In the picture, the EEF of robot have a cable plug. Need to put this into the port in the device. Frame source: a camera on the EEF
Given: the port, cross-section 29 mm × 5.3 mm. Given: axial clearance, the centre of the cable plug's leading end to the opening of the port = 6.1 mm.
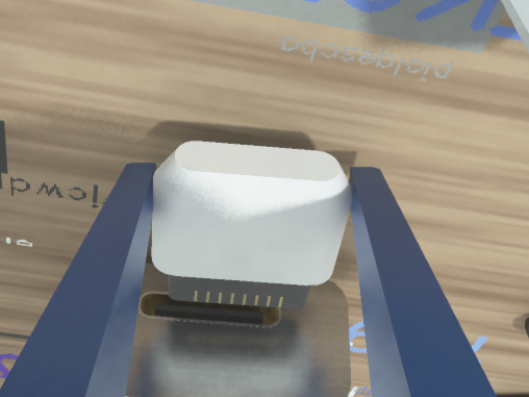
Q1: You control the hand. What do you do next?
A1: Swing the cable plug's rear end 5° toward the camera, pivoting on its leading end. Shift the cable plug 5.5 mm left. Then slide it straight in.
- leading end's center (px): (237, 295)
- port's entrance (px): (209, 309)
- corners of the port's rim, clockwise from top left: (142, 292), (278, 303), (277, 325), (139, 314)
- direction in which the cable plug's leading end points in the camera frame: [-0.10, 0.71, 0.70]
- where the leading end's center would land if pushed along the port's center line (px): (235, 311)
